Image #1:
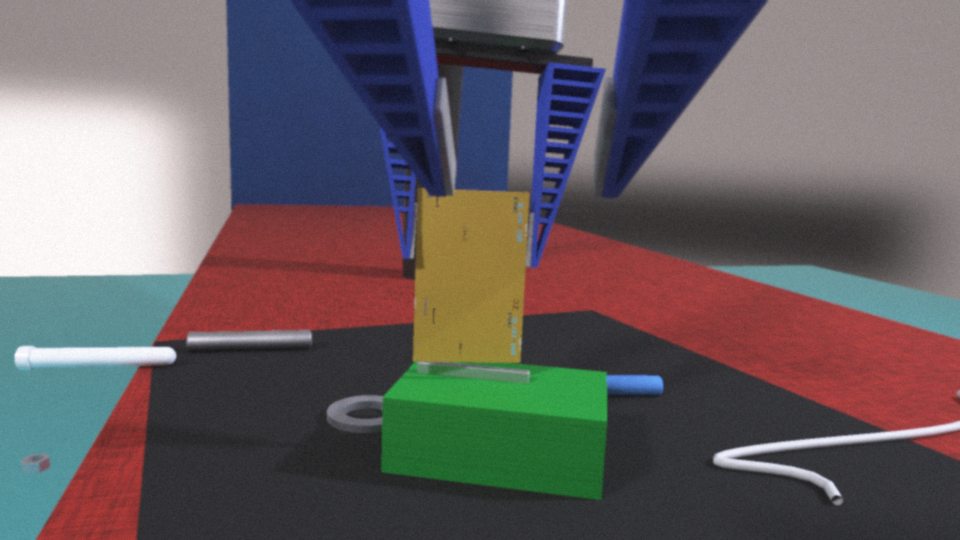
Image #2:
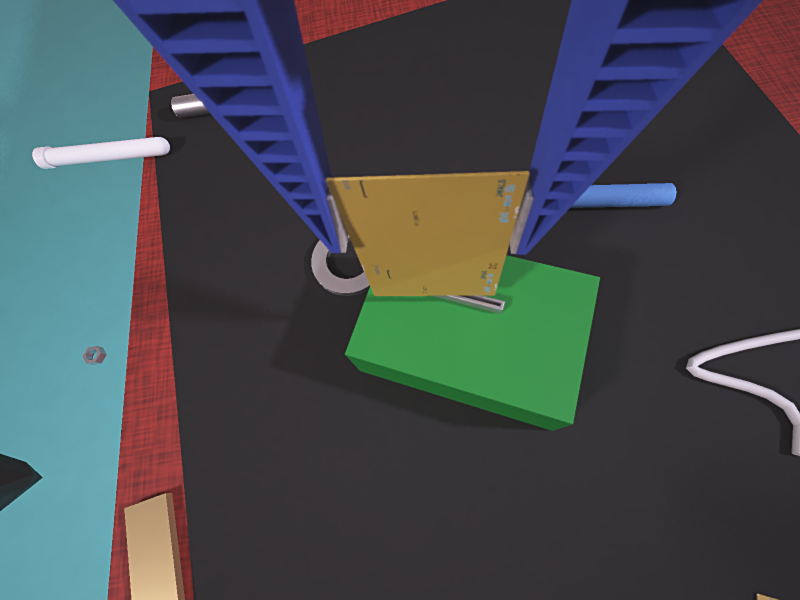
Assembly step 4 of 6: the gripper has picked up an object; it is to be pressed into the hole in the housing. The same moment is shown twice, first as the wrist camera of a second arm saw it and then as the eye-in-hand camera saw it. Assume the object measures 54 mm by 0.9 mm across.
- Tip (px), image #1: [467, 362]
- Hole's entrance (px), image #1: [473, 366]
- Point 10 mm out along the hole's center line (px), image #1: [473, 347]
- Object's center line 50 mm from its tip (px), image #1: [471, 264]
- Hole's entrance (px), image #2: [441, 289]
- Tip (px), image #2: [433, 294]
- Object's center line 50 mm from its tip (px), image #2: [429, 241]
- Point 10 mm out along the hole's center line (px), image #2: [441, 280]
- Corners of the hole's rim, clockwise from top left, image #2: [387, 273], [500, 302], [499, 306], [386, 276]
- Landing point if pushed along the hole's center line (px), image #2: [433, 297]
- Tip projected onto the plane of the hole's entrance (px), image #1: [466, 368]
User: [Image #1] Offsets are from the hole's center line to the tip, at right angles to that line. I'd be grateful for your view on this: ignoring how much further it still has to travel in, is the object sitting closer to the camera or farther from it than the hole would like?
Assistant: closer
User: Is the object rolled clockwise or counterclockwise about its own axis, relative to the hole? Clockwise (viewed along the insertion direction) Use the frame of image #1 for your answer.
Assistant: Counterclockwise
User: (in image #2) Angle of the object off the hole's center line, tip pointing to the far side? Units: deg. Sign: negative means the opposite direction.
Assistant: 0
